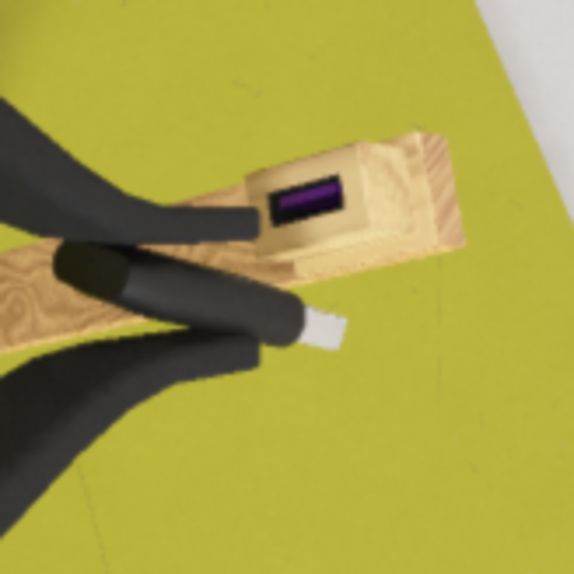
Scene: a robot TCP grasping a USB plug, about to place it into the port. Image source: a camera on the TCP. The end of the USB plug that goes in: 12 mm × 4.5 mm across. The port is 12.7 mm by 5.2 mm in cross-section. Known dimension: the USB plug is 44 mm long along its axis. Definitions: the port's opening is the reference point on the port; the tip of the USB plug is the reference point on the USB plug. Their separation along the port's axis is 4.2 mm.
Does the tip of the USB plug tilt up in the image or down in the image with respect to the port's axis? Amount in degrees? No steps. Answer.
9° down

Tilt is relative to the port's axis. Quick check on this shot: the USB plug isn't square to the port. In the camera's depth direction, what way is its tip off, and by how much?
Toward the camera, 2°

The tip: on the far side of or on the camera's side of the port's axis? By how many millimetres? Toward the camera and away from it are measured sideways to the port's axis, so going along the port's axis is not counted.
4.2 mm to the camera's side

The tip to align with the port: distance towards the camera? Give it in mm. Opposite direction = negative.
-4.2

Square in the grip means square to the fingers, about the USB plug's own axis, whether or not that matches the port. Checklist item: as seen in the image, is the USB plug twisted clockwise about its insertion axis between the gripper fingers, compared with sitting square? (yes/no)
Yes

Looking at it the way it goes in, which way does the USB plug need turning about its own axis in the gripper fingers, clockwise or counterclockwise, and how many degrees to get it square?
12° counterclockwise

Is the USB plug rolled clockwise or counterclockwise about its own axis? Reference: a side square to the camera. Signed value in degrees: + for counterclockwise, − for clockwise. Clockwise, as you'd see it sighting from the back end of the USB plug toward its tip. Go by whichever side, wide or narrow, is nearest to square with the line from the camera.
-4

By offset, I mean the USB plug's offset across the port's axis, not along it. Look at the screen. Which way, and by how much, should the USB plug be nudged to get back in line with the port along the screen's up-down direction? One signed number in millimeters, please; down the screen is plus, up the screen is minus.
-16.8 mm

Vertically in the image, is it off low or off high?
Low

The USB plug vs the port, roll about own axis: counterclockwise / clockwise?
clockwise

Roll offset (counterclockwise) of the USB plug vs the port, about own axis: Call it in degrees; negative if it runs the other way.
-26

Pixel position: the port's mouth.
(305, 201)

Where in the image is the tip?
(309, 323)

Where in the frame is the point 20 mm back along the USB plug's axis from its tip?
(218, 300)

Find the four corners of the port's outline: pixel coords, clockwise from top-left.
(266, 193), (340, 172), (346, 209), (271, 228)

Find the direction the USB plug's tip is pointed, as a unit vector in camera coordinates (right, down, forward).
[0.61, 0.22, 0.76]

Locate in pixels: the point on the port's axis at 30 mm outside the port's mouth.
(172, 188)

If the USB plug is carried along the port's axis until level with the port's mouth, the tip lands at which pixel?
(326, 322)

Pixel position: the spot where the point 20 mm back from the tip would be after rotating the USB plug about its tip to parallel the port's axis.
(221, 325)

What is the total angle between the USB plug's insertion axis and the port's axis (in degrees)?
9
